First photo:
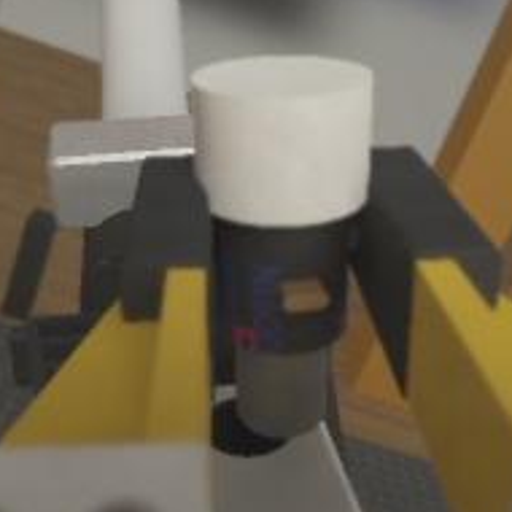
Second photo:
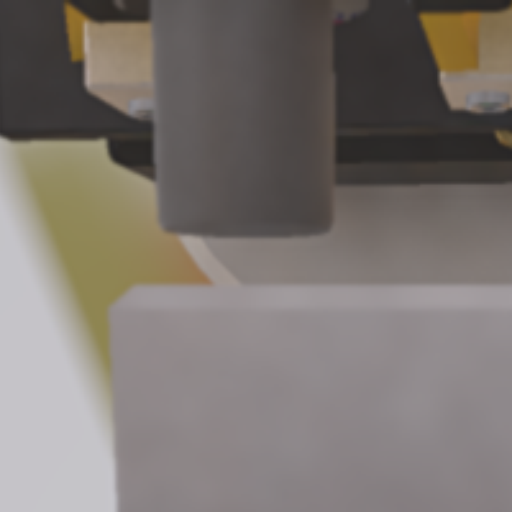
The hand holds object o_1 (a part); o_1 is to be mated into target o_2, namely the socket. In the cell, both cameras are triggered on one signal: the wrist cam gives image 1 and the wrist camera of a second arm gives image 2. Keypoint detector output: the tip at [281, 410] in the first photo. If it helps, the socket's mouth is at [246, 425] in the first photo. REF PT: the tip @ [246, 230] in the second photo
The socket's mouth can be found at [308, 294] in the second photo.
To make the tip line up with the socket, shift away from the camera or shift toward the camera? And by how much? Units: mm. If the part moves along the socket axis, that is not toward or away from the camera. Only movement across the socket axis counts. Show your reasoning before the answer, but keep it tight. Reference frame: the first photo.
The first photo: tip at [281, 410], socket at [246, 425]
The second photo: tip at [246, 230], socket at [308, 294]
Let g be the gap along the axis, d the offset away from the first photo's camera, and s the offset to the right in the first photo
s ≈ 5.1 mm
In the first photo it looks 2.0 mm out along the axis: 0.78 g + 0.63 d - 0.02 s = 2.0
In the second photo it looks 4.4 mm out along the axis: 1.0 g + 0.05 d - 0.01 s = 4.4
Solving: g = 4.6 mm, d = -2.3 mm
So: Away, 2.3 mm
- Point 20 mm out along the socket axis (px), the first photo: [243, 307]
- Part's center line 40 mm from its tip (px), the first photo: [280, 143]
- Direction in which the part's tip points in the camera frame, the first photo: [0.04, 0.93, 0.37]
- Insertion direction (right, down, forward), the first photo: [0.04, 0.93, 0.37]
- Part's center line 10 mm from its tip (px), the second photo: [243, 82]
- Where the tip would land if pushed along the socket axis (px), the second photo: [247, 296]
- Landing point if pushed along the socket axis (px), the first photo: [281, 436]
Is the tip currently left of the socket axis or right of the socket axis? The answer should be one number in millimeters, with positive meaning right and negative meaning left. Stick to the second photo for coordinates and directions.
-4.3
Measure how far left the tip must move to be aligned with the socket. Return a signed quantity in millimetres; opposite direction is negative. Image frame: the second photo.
-4.3
